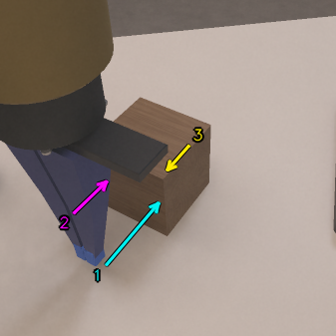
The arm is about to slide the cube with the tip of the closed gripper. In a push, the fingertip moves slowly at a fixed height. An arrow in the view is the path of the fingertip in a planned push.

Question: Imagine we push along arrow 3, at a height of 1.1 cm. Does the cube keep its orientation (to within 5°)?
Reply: Yes.
